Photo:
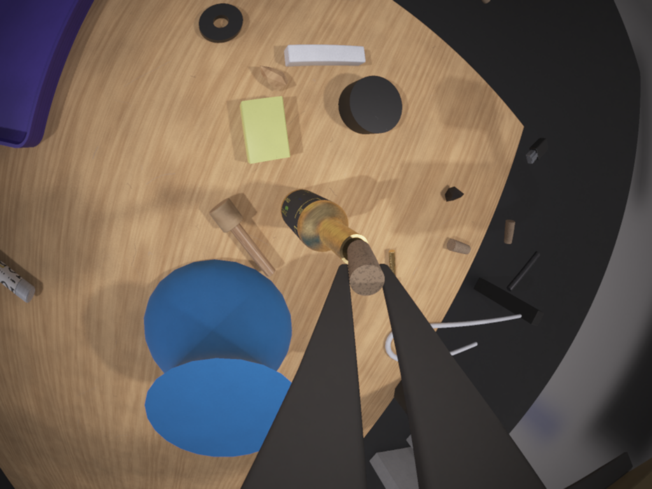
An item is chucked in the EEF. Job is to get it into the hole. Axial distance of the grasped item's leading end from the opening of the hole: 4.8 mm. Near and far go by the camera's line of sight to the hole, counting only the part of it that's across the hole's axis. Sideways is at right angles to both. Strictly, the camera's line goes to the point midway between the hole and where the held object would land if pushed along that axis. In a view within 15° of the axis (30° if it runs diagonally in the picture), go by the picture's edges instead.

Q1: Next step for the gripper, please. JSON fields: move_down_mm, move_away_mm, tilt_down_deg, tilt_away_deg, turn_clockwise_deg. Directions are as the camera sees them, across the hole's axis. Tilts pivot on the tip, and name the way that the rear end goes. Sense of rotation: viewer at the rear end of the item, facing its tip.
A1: {"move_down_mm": 0.8, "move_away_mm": 0.8, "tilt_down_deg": -14, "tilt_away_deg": 14, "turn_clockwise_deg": 0}
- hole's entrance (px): (354, 249)
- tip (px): (359, 251)
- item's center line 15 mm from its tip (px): (363, 265)
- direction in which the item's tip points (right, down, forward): [0.00, -0.36, 0.93]
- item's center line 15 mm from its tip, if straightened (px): (375, 263)
